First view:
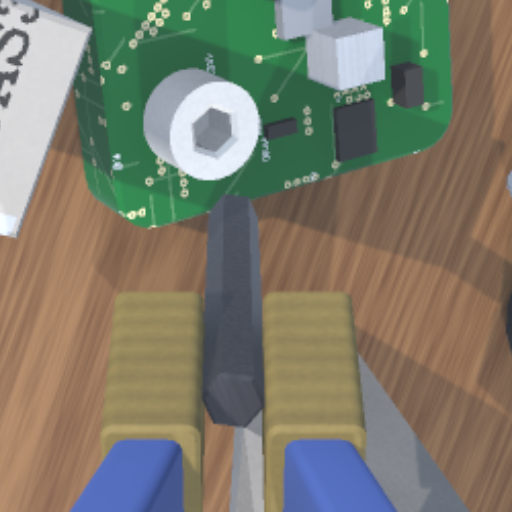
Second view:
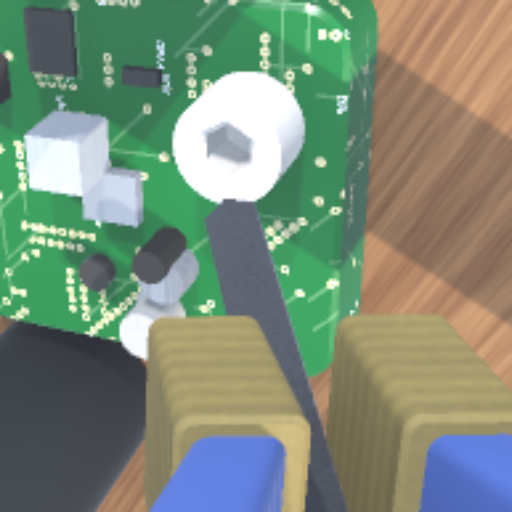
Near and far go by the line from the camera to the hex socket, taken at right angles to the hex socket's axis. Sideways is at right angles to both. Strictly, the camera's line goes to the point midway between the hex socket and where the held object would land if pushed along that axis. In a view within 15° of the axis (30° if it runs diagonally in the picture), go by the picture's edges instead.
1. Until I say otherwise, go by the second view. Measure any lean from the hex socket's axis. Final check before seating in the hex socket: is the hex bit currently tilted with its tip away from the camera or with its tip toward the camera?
It is tilted with its tip 17° away from the camera.
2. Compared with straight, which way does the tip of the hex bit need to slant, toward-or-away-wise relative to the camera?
Toward the camera
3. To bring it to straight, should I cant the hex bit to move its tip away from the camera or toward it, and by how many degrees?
Tip toward the camera, 17°
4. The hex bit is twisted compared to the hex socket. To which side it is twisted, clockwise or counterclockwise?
Counterclockwise
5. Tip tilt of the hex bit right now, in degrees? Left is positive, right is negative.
+24°
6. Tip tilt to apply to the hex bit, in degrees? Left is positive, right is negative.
-24°
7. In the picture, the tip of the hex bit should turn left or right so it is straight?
right
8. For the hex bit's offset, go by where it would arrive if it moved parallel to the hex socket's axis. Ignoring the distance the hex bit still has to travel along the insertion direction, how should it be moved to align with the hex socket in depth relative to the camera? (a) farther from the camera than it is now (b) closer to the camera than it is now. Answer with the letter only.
a
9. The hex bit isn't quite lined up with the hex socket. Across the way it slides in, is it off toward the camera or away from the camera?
toward
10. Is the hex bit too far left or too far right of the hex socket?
right
